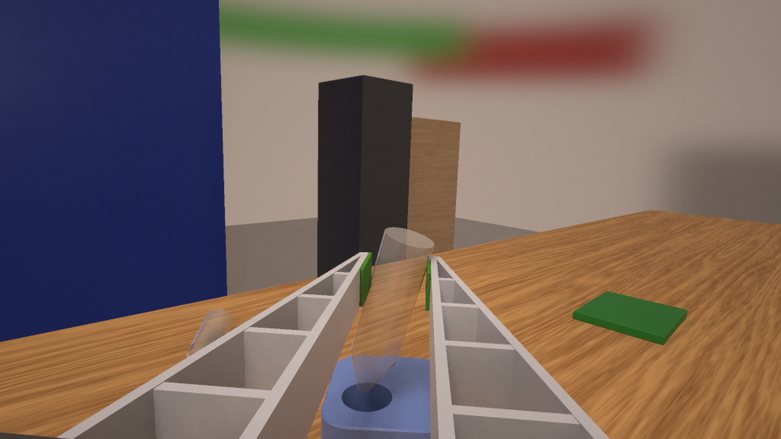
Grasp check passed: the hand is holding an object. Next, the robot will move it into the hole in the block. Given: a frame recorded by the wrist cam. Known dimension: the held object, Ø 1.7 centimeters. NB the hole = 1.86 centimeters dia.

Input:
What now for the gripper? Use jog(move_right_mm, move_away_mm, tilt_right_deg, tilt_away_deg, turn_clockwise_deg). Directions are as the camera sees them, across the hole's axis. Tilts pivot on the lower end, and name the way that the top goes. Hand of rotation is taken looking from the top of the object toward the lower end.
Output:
jog(1.4, -0.1, -13, 7, 0)

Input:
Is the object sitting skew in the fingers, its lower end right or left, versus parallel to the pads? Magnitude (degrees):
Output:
14.2° left
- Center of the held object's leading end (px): (363,388)
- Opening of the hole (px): (367,396)
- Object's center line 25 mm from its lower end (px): (381,330)
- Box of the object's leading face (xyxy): [357, 384, 368, 392]
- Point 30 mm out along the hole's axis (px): (369,318)
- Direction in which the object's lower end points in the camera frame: [-0.27, 0.93, 0.27]
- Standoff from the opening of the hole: 3.1 mm
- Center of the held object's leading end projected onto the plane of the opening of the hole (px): (363,396)
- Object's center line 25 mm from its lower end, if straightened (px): (364,323)
